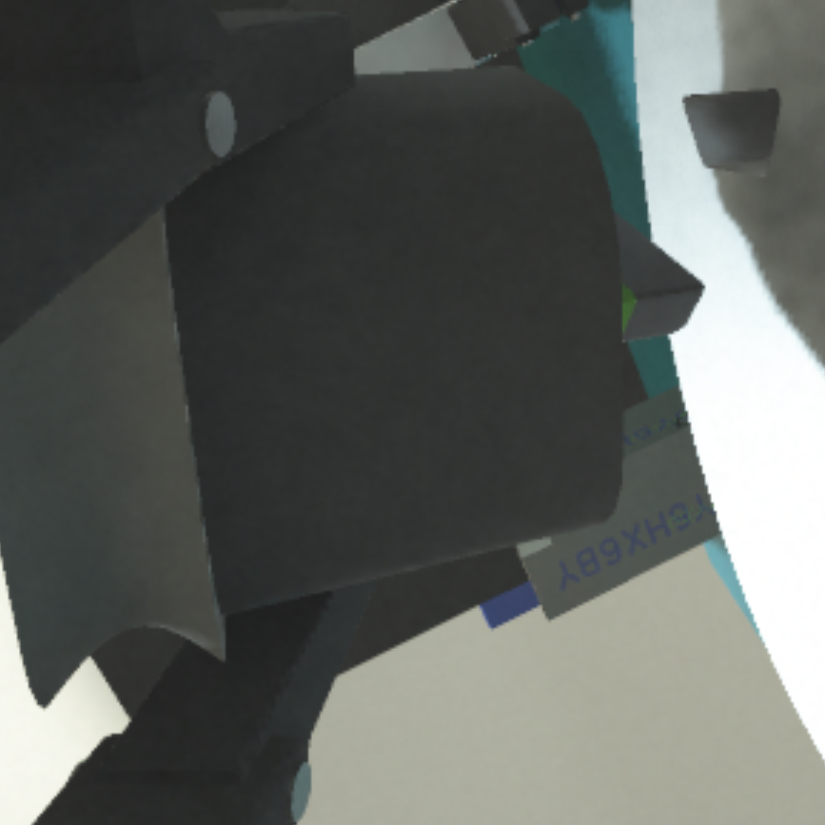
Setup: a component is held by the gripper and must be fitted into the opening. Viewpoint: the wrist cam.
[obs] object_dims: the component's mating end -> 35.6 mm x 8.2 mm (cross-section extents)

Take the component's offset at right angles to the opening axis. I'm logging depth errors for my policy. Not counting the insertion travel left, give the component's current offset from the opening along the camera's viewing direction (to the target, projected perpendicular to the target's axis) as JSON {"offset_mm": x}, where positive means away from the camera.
{"offset_mm": 10.2}
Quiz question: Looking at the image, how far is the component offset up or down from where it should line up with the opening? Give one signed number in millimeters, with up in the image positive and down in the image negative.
-14.6 mm
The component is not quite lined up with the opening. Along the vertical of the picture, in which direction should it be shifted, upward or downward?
Upward
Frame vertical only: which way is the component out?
Toward the bottom
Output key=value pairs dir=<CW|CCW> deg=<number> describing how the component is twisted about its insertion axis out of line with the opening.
dir=CW deg=12
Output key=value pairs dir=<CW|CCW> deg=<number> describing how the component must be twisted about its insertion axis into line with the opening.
dir=CCW deg=12
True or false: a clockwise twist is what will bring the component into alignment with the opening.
False
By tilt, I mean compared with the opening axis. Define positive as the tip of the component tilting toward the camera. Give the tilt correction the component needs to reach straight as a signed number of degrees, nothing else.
8
